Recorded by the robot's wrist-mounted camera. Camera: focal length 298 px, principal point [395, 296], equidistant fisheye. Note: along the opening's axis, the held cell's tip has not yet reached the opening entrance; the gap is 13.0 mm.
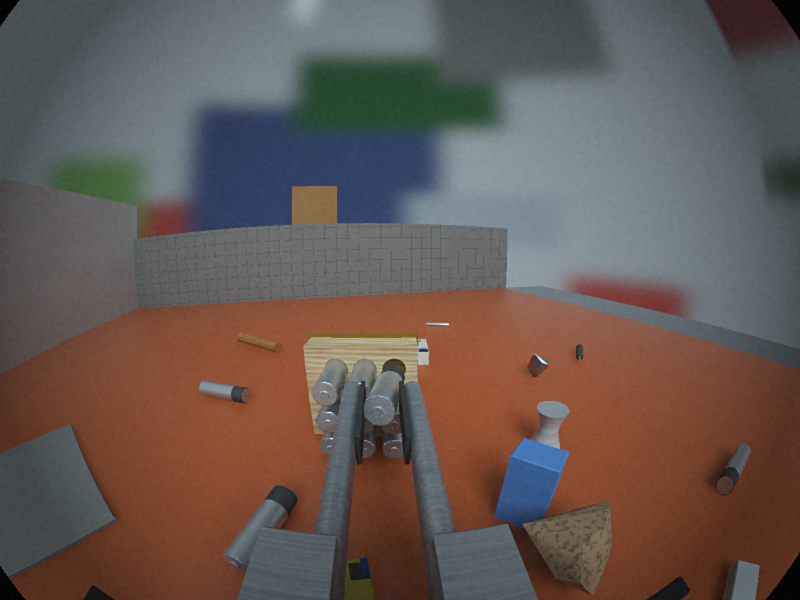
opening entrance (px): [394, 369]
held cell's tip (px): [392, 377]
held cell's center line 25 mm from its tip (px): [386, 391]
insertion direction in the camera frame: [0.00, -0.17, 0.99]
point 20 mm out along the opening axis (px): [394, 383]
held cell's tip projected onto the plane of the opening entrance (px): [392, 368]

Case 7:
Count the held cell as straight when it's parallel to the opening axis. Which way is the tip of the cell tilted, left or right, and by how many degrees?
Right, 6 degrees

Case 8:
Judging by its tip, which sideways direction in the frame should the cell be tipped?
Left

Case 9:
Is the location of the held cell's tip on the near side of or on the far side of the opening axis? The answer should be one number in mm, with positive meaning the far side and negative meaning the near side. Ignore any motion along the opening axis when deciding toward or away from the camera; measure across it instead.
-1

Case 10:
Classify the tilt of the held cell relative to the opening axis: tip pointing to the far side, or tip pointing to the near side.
far side

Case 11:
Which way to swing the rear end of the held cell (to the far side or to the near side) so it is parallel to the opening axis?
far side
